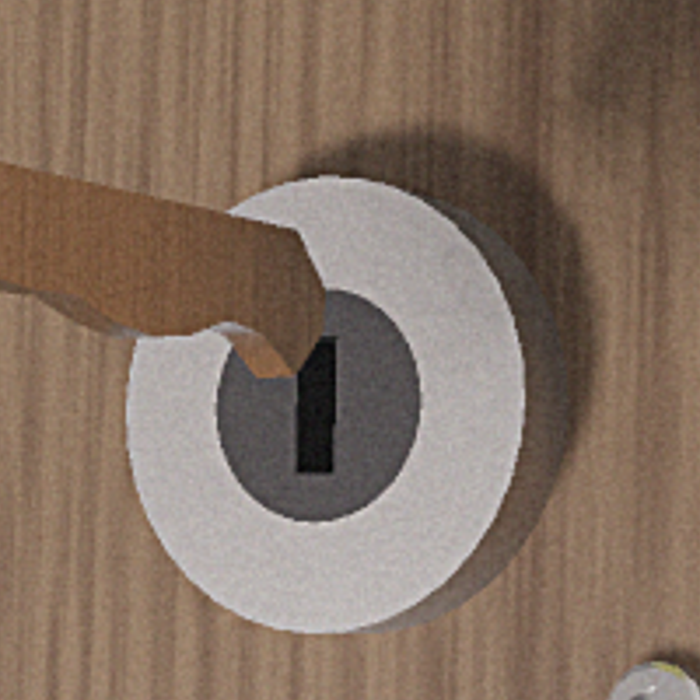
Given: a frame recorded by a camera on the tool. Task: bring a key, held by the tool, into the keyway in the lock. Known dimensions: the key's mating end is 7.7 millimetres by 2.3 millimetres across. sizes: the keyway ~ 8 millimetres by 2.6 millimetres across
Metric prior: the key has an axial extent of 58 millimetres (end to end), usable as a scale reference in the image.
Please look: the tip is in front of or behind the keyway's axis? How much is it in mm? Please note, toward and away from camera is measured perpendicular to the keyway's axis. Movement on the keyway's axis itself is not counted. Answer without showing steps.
In front, 5.9 mm

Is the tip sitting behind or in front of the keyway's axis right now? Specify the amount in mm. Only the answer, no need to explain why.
In front, 5.9 mm

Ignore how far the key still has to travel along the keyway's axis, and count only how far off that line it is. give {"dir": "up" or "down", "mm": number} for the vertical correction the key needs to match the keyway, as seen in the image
{"dir": "down", "mm": 5.1}

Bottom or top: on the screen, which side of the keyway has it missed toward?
top

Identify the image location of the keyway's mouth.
(316, 405)

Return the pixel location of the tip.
(305, 309)

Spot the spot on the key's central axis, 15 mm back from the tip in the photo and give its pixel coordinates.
(152, 281)

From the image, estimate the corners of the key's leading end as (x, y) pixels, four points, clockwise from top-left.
(287, 288), (325, 287), (324, 330), (286, 332)

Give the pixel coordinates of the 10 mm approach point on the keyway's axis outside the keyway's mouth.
(226, 393)

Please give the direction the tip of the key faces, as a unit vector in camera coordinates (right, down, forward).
[0.56, 0.01, 0.83]

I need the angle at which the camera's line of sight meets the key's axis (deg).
30°

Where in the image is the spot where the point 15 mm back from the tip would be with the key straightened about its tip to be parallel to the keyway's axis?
(152, 280)

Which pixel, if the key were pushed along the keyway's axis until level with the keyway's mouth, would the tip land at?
(420, 331)

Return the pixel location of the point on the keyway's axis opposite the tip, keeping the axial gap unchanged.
(197, 389)
